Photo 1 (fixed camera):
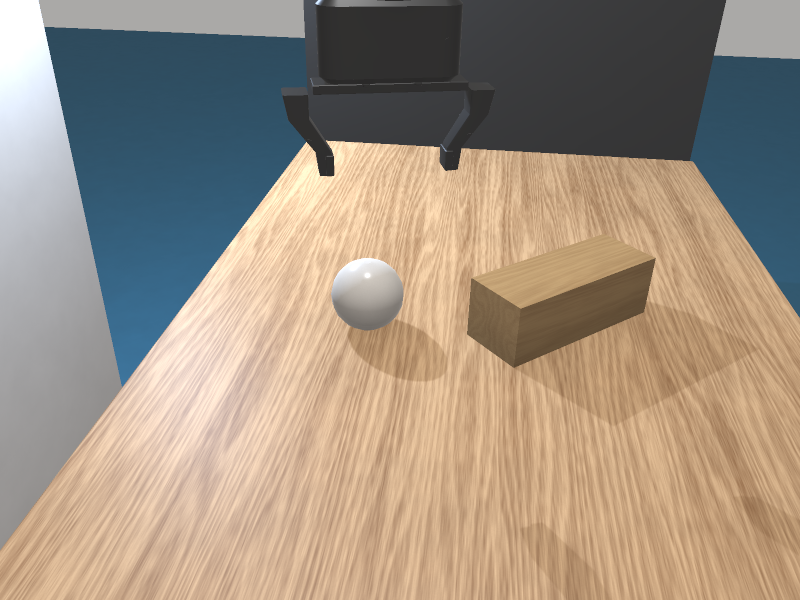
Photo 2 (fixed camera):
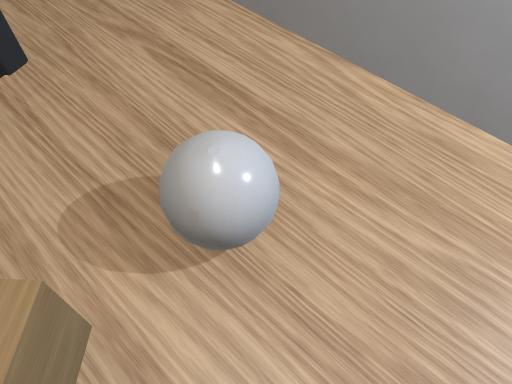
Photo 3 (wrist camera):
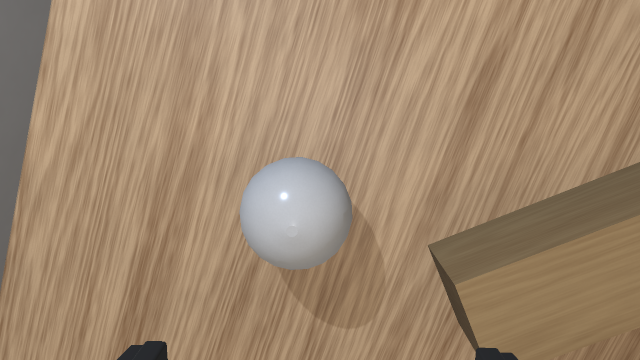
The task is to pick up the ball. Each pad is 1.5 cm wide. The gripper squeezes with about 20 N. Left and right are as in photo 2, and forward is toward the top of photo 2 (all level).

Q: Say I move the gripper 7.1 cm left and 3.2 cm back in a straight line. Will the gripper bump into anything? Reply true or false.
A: false
